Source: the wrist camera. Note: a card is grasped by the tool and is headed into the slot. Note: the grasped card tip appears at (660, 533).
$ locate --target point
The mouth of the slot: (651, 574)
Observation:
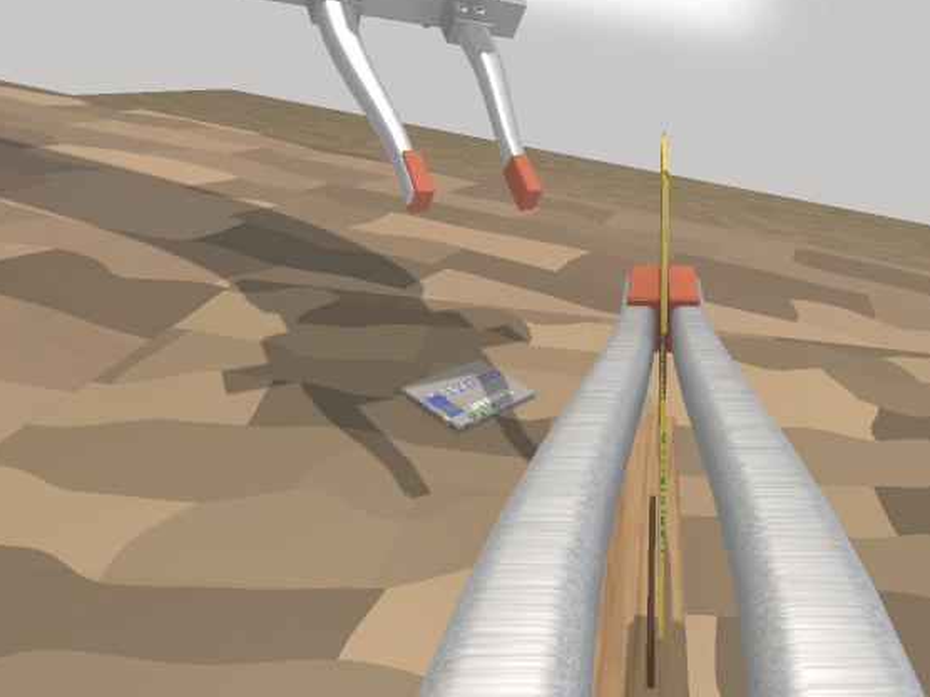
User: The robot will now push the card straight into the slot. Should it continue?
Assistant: Not yet. Swing the card's rear end 8° right, pivoting on its lower end. Then push it straight in.
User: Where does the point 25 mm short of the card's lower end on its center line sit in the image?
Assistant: (661, 432)
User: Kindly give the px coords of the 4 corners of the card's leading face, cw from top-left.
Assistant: (657, 463), (661, 463), (662, 632), (657, 632)
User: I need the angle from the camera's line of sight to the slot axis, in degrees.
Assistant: 48
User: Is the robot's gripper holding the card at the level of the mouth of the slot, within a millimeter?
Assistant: No
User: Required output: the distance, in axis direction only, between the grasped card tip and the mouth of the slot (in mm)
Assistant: 11.0
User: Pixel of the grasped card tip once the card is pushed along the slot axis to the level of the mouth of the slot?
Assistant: (652, 575)
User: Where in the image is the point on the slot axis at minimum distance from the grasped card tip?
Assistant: (659, 533)
